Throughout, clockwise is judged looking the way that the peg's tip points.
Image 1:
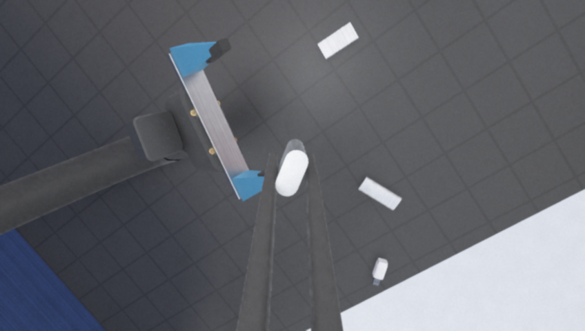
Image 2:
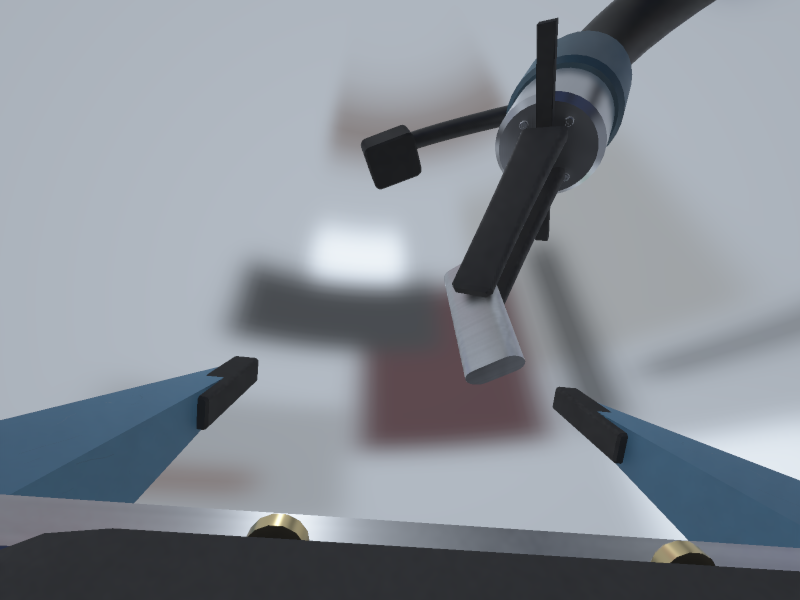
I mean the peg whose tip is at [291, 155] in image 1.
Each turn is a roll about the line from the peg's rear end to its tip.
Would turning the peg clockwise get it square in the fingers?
no
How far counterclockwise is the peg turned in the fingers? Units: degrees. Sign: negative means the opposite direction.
-21
